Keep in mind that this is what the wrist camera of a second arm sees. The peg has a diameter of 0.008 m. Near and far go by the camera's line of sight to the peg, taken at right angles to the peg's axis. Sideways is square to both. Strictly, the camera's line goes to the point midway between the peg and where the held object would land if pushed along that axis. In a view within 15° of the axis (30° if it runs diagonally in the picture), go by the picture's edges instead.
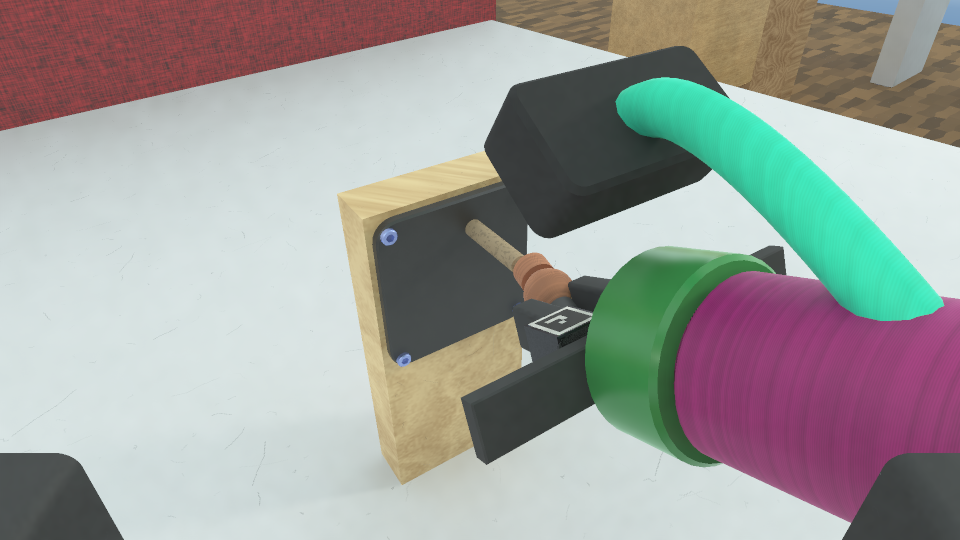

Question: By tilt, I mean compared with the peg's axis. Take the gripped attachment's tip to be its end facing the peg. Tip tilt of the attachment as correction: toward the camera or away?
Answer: As correction, the tip should be tilted 8° toward the camera.
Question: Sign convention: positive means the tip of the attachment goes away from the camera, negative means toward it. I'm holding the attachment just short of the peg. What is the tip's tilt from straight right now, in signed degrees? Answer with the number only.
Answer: 8
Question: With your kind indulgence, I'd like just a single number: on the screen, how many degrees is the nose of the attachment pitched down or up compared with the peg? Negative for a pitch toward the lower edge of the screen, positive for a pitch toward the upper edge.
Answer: +10°
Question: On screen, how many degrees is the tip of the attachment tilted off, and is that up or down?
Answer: 10°, up
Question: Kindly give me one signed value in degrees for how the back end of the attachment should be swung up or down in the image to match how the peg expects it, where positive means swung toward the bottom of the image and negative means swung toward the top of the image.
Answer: -10°
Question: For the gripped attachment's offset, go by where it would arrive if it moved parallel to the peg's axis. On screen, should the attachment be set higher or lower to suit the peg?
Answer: lower
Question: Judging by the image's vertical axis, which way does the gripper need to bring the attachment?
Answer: Down
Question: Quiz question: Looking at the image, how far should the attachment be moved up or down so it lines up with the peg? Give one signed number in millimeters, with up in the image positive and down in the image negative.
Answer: -2 mm
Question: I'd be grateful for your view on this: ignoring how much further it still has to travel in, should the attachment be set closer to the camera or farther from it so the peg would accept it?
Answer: farther
